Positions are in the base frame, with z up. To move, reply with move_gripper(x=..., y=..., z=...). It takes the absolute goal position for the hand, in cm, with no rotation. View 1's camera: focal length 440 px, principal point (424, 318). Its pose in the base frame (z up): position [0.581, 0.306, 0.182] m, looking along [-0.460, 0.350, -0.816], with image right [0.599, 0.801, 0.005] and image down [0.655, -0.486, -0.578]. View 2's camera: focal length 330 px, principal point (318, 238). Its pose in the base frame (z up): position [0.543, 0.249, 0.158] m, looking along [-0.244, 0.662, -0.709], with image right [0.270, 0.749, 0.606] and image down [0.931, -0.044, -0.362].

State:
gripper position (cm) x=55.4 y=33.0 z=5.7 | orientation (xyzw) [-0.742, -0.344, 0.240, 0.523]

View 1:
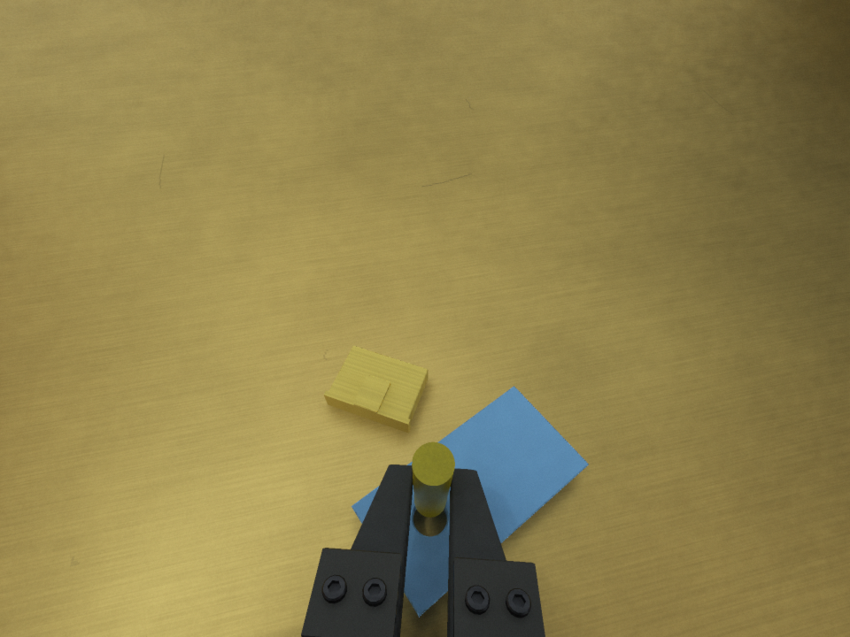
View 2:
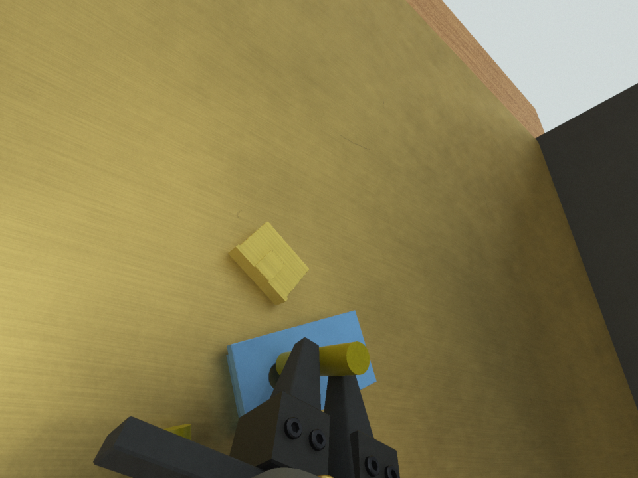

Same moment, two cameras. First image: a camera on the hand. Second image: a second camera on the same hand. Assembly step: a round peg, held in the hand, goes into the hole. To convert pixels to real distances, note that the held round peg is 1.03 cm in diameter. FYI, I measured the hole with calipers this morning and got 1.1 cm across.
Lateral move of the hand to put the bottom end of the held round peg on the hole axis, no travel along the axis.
move_gripper(x=55.8, y=32.7, z=5.7)
